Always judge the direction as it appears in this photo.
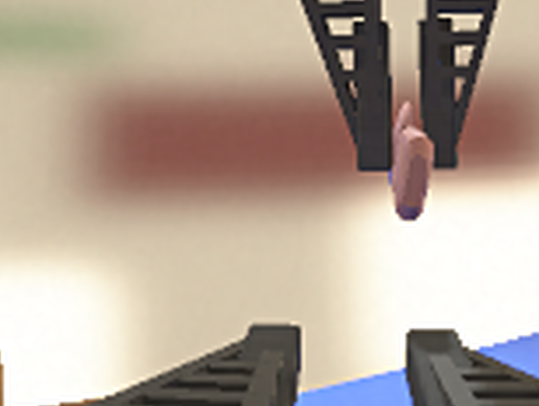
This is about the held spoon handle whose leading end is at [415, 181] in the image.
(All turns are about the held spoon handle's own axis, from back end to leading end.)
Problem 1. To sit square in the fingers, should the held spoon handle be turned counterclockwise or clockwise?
Counterclockwise
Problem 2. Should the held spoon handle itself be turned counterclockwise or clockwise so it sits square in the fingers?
Counterclockwise
